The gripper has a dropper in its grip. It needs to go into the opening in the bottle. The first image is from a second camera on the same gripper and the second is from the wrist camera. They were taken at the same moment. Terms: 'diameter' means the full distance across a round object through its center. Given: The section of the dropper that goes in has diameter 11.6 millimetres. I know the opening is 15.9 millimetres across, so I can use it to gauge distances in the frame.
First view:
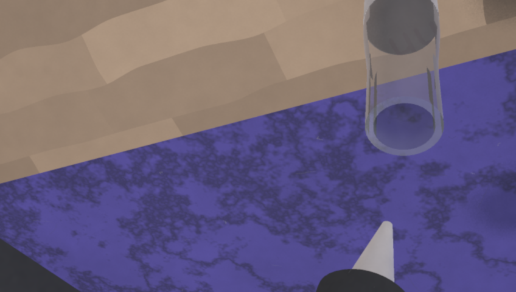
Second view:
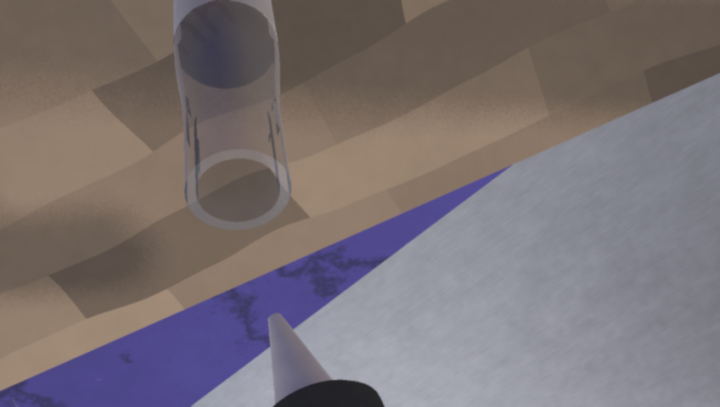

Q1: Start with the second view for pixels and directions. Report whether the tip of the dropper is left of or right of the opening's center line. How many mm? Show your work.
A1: Tip at (274,318), opening at (238,191)
Gap along the axis ≈ 33.7 mm
Pushed straight in, it lands at (259,184)
Its miss has a component of 22.0 px right
Scale that way ≈ 5.3 px/mm
Offset = 22.0 / 5.3 = 4.2 mm
=> 4.2 mm right
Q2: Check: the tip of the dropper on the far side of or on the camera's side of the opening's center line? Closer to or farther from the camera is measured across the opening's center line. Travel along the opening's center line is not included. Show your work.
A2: The second view: tip at (274,318), opening at (238,191)
The first view: tip at (387,224), opening at (404,127)
Let g be the gap along the axis, d the offset away from the second view's camera, and s the offset to the right in the second view
s ≈ 4.2 mm
In the second view it looks 21.0 mm out along the axis: 0.65 g + 0.76 d - 0.01 s = 21.0
In the first view it looks 21.8 mm out along the axis: 0.64 g - 0.76 d - 0.14 s = 21.8
Solving: g = 33.7 mm, d = -1.1 mm
=> Camera's side
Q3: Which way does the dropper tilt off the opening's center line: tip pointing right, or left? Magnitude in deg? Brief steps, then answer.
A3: Tip at (274,318)
10 mm back along its center line: (293,364)
If it were straight, that would be at (280,367)
The difference has a component of 13.1 px right
At about 6.53 px/mm, that's 13.1 / 6.53 = 2.0 mm
Its tail end leans asin(2.0 / 10) = 12° that way, so its tip points left
=> 12 deg left
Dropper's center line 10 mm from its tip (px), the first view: (377,258)
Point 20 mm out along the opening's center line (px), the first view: (405,180)
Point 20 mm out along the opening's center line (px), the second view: (244,265)
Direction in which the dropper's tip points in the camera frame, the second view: [-0.35, -0.63, 0.70]
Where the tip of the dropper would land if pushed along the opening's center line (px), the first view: (387,128)
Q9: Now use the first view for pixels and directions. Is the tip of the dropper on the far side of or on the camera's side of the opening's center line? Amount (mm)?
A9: 0.4 mm to the far side
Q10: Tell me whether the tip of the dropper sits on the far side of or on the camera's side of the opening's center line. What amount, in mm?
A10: 0.4 mm to the far side
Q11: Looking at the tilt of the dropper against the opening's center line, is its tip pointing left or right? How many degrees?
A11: 11 deg right
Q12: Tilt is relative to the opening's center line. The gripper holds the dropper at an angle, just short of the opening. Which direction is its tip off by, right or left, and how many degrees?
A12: Right, 11 degrees
